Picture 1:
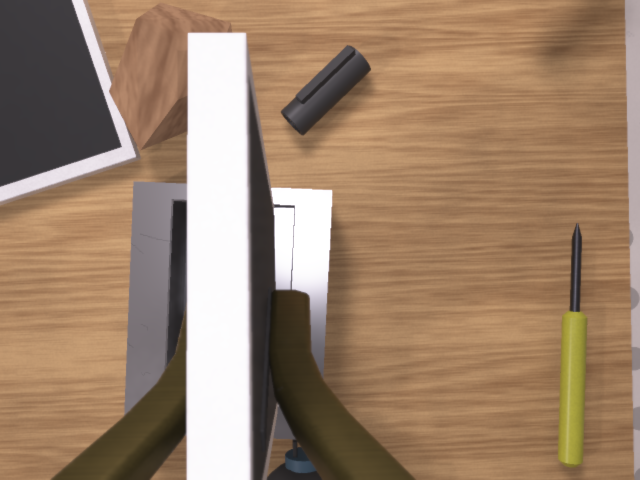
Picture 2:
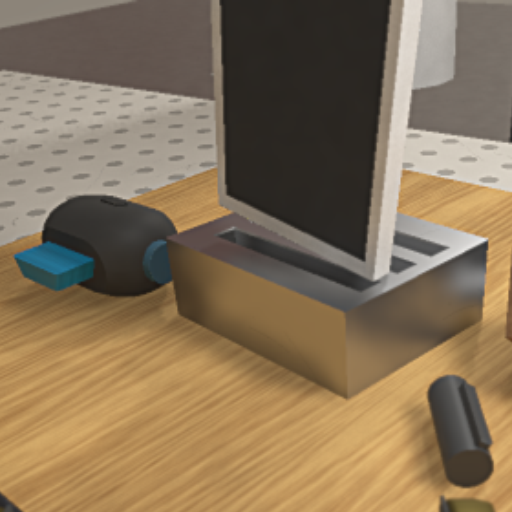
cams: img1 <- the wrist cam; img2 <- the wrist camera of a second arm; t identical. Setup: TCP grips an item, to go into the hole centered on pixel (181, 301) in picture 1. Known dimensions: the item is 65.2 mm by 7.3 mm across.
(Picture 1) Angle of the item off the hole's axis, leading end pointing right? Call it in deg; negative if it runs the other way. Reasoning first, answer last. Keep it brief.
Leading end at (264, 307)
50 mm back along its center line: (255, 304)
If it were straight, that would be at (252, 334)
The difference has a component of 3.0 px right
At about 4.12 px/mm, that's 3.0 / 4.12 = 0.7 mm
Its tail end leans asin(0.7 / 50) = 1° that way, so its leading end points left
Answer: -1
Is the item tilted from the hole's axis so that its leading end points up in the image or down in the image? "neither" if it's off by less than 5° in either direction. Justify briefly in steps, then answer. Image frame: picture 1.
Leading end at (264, 307)
50 mm back along its center line: (255, 304)
If it were straight, that would be at (252, 334)
The difference has a component of 30.0 px up in the image
At about 4.09 px/mm, that's 30.0 / 4.09 = 7.3 mm
Its tail end leans asin(7.3 / 50) = 8° that way, so its leading end points down in the image
Answer: Down
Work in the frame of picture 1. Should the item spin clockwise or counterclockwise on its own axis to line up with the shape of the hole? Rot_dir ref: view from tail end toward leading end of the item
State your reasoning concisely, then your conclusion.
Across its leading end, its midline runs from (263, 208) to (266, 411)
Matched to the hole, that would run from (269, 208) to (259, 411)
So it's rolled about 4° counterclockwise
Answer: Clockwise
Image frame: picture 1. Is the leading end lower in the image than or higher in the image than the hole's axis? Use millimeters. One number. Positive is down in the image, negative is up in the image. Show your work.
Leading end at (264, 307), hole at (181, 301)
Gap along the axis ≈ 4.9 mm
Pushed straight in, it lands at (265, 305)
Its miss has a component of 4.4 px down in the image
Scale that way ≈ 3.02 px/mm
Offset = 4.4 / 3.02 = 1.5 mm
Answer: 1.5
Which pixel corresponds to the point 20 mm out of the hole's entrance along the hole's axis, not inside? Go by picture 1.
(168, 309)
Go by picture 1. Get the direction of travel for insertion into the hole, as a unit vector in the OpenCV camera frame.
[-0.03, -0.02, 1.00]
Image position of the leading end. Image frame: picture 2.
(299, 237)
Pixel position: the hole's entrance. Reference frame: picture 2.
(361, 226)
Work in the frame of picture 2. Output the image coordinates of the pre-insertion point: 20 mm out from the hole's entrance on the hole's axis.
(360, 165)
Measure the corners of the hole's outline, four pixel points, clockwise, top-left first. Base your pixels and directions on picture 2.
(285, 208), (301, 201), (448, 247), (431, 255)
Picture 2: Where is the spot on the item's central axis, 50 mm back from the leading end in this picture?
(305, 68)
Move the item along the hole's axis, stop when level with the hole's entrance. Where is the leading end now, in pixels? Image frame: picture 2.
(300, 252)
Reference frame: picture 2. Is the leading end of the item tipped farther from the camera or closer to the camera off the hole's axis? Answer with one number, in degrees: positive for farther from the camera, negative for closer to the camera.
6
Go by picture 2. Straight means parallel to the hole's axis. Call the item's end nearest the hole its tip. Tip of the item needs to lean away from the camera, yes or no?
No
